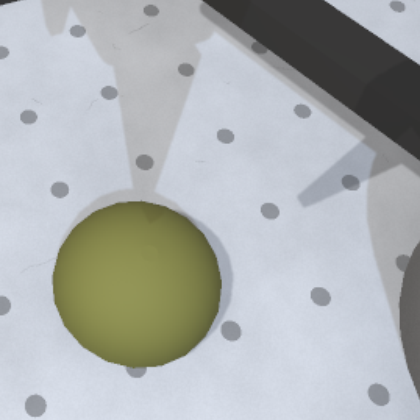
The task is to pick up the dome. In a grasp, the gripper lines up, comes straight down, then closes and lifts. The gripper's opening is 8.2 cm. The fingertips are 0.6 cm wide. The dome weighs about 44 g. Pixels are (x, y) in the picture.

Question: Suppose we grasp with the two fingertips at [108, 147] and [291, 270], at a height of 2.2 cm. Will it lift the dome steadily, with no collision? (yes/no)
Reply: no
